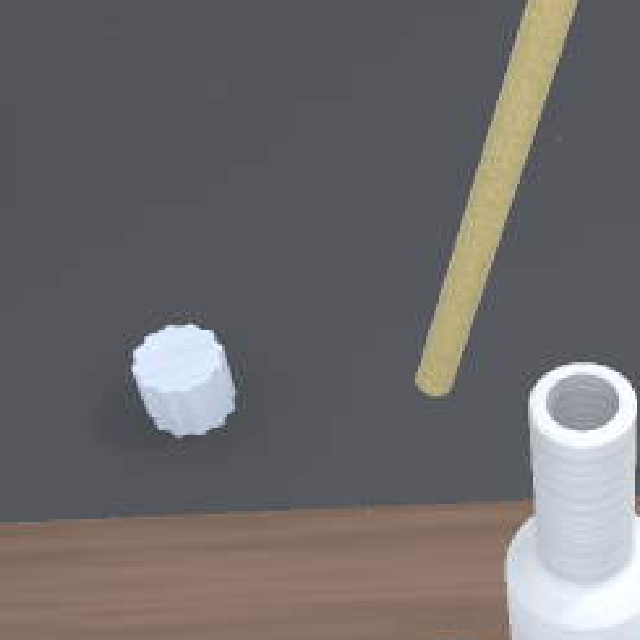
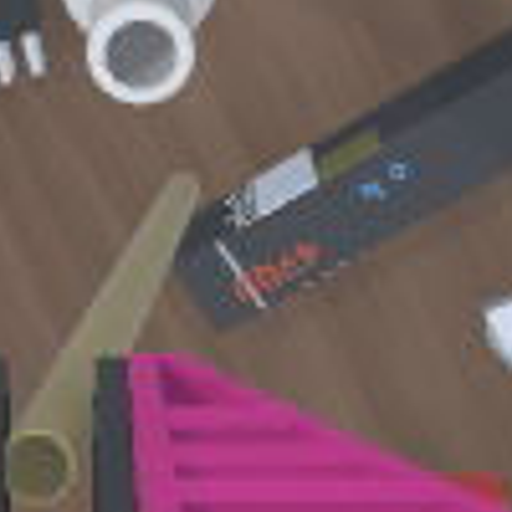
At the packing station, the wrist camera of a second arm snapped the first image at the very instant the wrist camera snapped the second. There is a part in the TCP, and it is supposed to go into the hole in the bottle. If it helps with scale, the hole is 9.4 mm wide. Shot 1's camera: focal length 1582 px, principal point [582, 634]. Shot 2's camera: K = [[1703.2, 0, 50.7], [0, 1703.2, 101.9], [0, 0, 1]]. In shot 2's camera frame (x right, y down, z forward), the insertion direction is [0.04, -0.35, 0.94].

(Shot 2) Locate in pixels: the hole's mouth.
[141, 55]

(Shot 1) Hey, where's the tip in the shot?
[433, 381]

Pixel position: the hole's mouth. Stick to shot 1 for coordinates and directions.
[582, 402]

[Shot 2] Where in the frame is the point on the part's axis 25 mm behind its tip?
[168, 217]

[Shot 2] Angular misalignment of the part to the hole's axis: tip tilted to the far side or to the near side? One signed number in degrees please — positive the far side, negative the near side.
16

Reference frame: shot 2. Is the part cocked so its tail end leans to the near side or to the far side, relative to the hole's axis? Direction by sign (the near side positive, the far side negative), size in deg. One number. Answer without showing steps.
16

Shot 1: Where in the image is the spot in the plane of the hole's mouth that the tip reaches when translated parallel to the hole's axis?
[434, 390]

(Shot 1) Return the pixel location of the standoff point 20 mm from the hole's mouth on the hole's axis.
[580, 288]

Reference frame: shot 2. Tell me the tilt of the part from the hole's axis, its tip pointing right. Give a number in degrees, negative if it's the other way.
5

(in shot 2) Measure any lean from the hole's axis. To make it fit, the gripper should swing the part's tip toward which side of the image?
Left

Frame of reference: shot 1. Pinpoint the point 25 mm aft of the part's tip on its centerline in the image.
[477, 242]

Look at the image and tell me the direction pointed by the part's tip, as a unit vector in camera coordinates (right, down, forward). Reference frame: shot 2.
[0.15, -0.08, 0.99]

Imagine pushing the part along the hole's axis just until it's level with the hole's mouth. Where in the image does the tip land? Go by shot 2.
[183, 184]

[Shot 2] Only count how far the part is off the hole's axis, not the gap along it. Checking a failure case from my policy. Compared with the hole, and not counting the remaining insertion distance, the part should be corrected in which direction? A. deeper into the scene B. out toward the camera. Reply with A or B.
B

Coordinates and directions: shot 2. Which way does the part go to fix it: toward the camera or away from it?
Toward the camera, 18.4 mm.

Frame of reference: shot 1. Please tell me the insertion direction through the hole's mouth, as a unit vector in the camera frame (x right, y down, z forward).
[0.01, 0.53, 0.85]

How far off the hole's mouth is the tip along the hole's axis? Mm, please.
1.6 mm

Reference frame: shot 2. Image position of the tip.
[183, 189]

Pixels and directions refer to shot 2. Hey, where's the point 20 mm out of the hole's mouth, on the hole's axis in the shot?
[142, 109]
